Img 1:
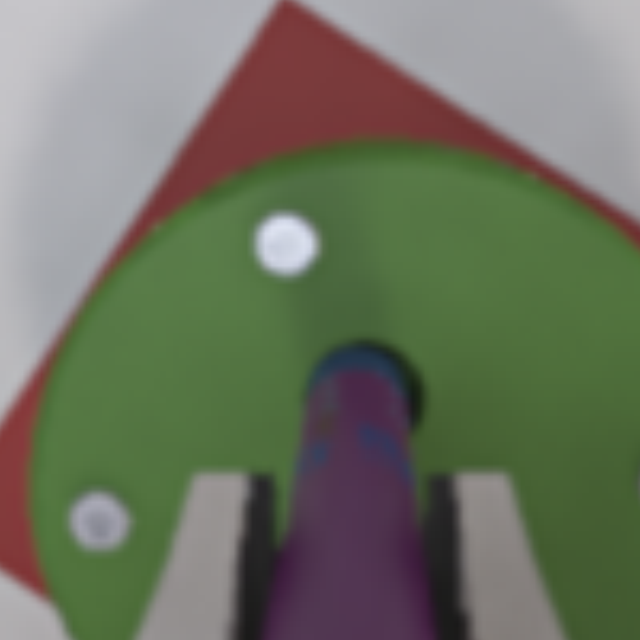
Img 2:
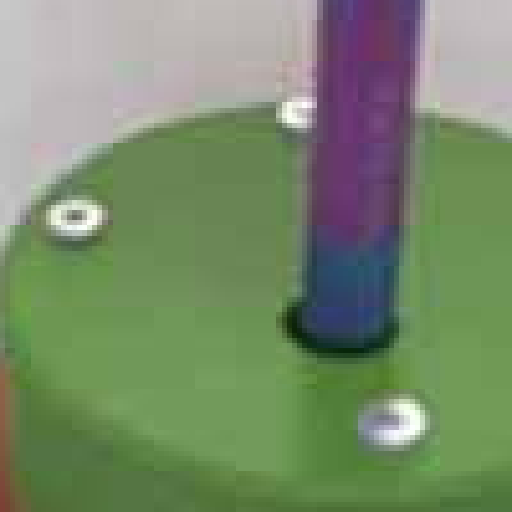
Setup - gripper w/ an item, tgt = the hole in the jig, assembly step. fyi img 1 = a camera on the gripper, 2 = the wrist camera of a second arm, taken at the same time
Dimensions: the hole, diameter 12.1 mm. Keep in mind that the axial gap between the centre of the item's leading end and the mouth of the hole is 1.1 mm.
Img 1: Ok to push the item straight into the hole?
Yes. It's lined up and straight, so slide it straight in.
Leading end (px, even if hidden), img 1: (356, 392)
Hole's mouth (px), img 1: (365, 398)
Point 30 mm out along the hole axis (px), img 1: (368, 472)
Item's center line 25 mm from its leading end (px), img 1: (354, 451)
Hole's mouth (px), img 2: (340, 324)
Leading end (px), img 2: (348, 321)
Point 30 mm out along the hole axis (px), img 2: (355, 54)
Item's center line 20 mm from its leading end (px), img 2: (360, 146)
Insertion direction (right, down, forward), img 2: [-0.04, 0.85, 0.53]
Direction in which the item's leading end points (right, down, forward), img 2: [-0.05, 0.85, 0.53]
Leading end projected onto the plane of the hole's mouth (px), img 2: (347, 330)
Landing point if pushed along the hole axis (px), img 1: (356, 390)
